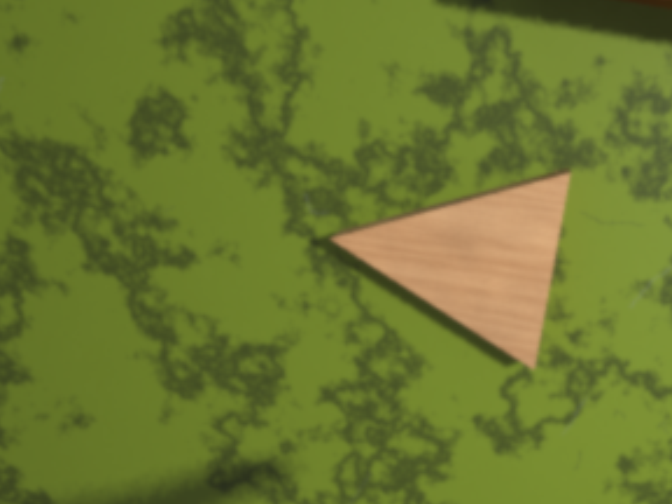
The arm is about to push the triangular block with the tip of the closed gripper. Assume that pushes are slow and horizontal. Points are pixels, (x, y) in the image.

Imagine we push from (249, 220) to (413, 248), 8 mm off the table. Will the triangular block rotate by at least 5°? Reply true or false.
false
